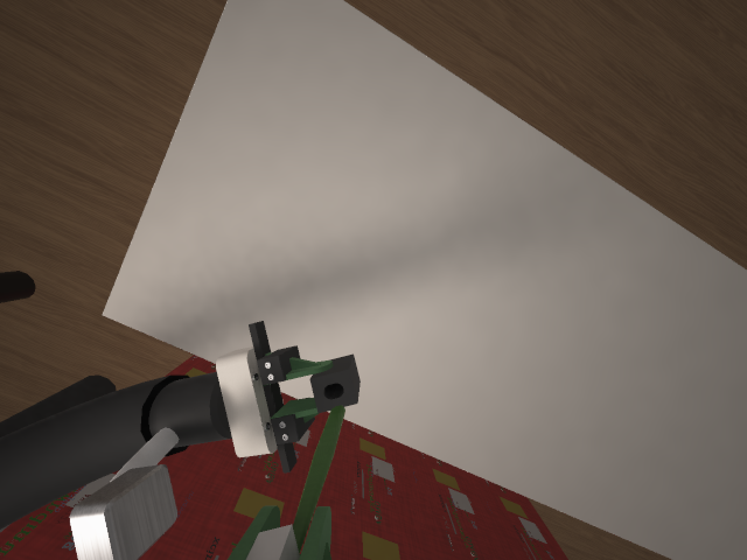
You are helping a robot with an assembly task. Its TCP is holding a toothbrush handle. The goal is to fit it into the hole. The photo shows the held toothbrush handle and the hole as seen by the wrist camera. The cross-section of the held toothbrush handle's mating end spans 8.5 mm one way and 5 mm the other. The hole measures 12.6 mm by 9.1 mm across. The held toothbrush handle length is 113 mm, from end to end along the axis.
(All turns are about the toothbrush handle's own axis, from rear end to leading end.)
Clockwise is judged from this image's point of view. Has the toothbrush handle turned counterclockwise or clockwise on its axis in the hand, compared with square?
Counterclockwise

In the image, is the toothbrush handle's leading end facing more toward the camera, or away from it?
Away

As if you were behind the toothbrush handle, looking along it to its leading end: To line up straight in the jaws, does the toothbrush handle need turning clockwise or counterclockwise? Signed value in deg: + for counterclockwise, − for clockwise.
-14
